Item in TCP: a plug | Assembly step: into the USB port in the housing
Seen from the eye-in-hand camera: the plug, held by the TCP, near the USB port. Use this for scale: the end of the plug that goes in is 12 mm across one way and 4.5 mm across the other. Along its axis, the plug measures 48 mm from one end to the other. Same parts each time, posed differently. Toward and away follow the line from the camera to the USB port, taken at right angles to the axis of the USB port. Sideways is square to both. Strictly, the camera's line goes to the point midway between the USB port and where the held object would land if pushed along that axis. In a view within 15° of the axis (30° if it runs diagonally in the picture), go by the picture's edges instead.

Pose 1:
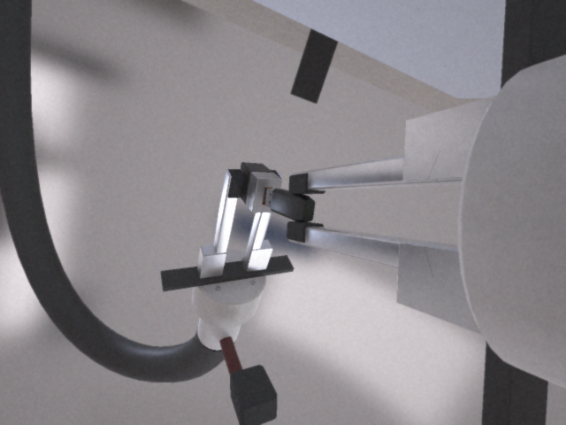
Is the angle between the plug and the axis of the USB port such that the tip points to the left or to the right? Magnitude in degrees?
12.7° left

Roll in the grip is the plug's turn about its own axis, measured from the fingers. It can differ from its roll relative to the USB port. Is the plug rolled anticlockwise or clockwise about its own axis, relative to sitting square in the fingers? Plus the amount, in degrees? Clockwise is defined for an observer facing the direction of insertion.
0.8° anticlockwise

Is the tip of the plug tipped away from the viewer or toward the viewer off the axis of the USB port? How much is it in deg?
7.8° away

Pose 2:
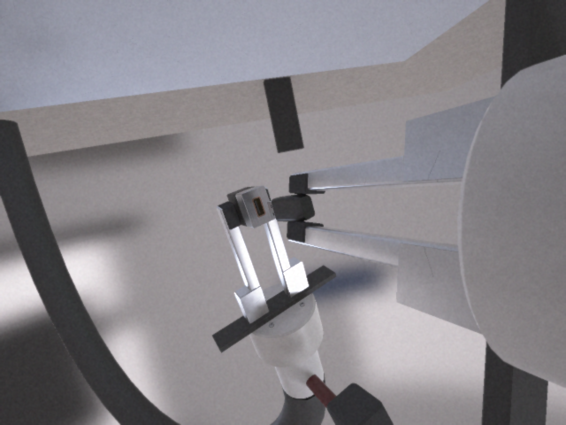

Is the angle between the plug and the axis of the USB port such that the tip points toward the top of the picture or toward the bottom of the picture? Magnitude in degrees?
3.4° down

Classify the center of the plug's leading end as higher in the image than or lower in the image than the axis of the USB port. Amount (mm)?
1.3 mm lower

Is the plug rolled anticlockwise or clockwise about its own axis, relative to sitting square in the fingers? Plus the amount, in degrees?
18.5° anticlockwise

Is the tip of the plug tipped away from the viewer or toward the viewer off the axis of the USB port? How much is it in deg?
1.1° away

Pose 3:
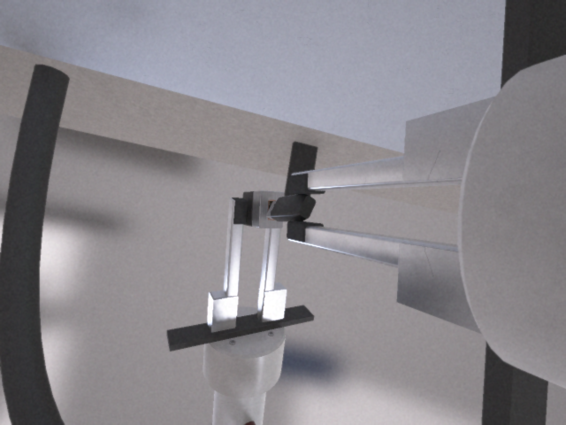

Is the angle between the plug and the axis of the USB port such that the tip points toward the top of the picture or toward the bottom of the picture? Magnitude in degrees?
3.6° down

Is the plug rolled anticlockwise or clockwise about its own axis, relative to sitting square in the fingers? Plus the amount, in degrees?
27.1° clockwise

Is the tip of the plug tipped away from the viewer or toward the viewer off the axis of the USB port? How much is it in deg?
1.9° away

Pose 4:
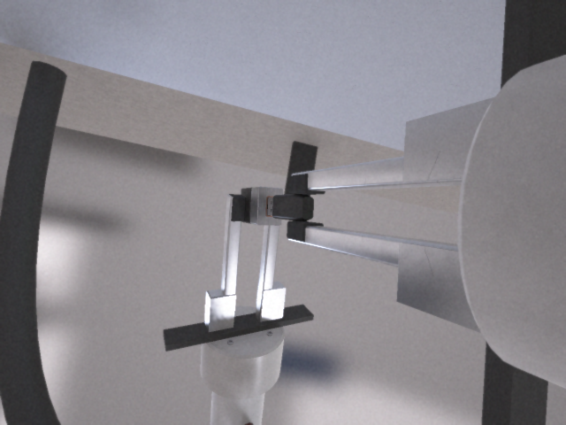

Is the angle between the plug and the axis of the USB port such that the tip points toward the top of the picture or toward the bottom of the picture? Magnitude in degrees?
0.0°

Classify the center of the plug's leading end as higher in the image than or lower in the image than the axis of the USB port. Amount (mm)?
0.0 mm

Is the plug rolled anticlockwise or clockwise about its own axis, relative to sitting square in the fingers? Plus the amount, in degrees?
0.0°

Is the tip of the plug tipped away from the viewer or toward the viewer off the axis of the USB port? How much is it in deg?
0.0°

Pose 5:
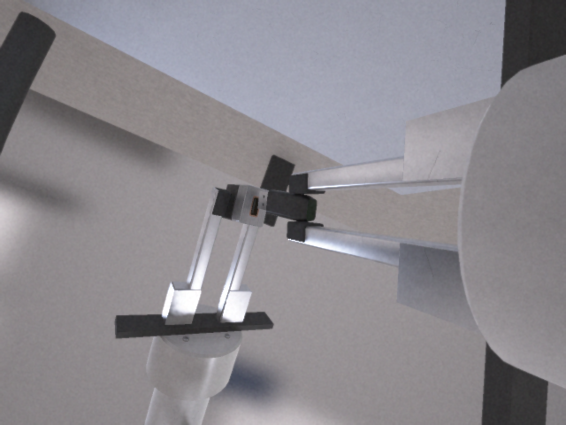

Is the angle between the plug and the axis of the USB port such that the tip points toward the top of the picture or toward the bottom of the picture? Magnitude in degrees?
2.9° up

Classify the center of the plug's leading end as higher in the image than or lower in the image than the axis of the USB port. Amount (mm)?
5.1 mm higher

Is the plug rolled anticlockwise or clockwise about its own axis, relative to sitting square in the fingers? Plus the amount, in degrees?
0.7° anticlockwise

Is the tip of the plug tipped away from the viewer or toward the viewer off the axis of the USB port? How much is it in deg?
7.1° toward

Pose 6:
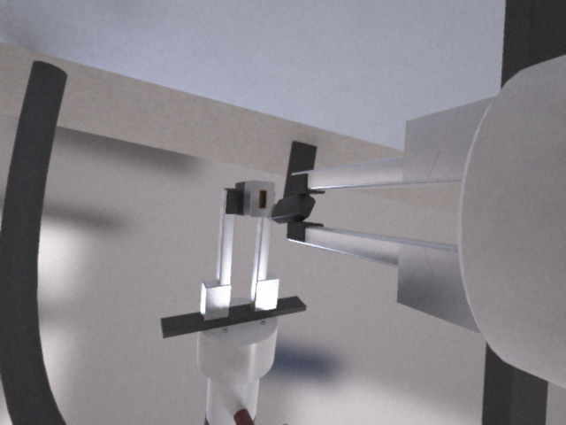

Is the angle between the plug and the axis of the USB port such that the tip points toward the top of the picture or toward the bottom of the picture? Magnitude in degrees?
6.6° down

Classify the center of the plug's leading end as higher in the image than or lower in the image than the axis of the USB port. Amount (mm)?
9.4 mm lower

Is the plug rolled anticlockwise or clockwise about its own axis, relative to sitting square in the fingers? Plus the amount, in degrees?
27.3° clockwise

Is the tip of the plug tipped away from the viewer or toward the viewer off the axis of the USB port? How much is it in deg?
2.8° away

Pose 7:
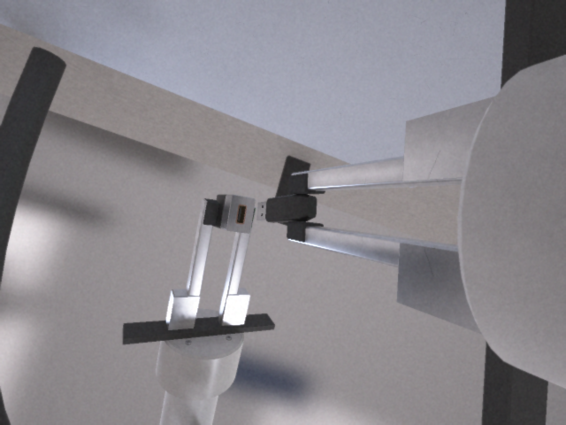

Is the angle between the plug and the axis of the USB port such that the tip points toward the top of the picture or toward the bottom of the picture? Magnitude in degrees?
7.9° down

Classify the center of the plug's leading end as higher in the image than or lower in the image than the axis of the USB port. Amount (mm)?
3.6 mm higher

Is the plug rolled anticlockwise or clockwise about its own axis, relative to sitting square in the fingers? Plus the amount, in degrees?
6.7° clockwise

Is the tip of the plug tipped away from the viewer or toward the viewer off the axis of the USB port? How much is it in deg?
11.3° toward

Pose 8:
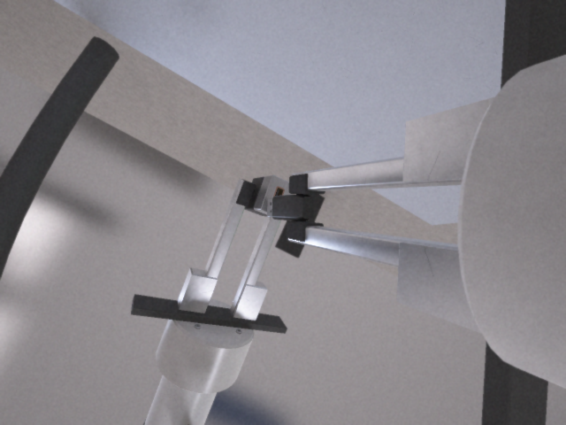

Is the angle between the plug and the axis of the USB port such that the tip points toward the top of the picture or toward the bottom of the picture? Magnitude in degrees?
1.5° down

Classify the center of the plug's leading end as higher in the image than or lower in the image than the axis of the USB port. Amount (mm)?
7.7 mm lower

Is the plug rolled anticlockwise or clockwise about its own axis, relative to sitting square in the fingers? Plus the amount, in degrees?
0.0°

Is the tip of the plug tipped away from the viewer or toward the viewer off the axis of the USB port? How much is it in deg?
0.7° toward
